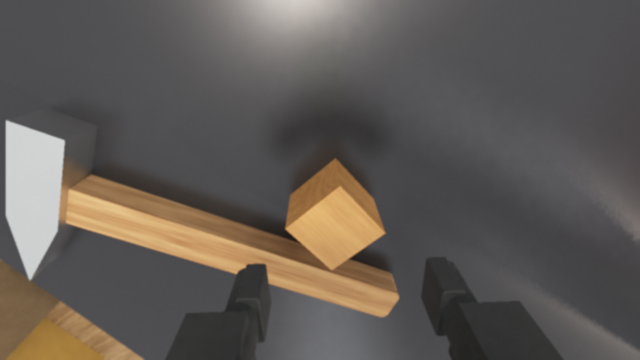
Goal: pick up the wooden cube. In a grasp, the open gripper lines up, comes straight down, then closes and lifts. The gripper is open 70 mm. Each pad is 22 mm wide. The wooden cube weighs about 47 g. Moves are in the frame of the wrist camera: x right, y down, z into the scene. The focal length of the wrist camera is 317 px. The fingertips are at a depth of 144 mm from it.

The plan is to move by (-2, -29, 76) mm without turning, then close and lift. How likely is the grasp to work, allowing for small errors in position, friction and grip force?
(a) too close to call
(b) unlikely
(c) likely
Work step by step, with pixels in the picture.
Open fingertips: (284, 205) and (384, 202)
Their height above the table: 10 mm
Way in: clear.
The fingers overlap it by 32 mm from their tips.
Width at the pads: 59 mm
Once gripped, the pads press on it head-on.
Weight: about 47 g
Center of mass: (333, 212), 1 mm horizontally from the middle of where it's gripped
The pads can hold that.
Answer: c

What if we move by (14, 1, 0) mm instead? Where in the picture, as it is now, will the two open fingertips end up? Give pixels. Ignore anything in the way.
(299, 286) and (453, 281)

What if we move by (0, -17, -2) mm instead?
(268, 247) and (424, 242)

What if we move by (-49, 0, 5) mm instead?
(166, 280) and (315, 275)

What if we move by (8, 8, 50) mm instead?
(295, 270) and (410, 265)

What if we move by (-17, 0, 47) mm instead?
(252, 258) and (368, 254)

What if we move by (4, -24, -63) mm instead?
(246, 270) and (521, 260)

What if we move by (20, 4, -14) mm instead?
(313, 305) and (483, 299)

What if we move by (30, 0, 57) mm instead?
(330, 254) and (441, 250)
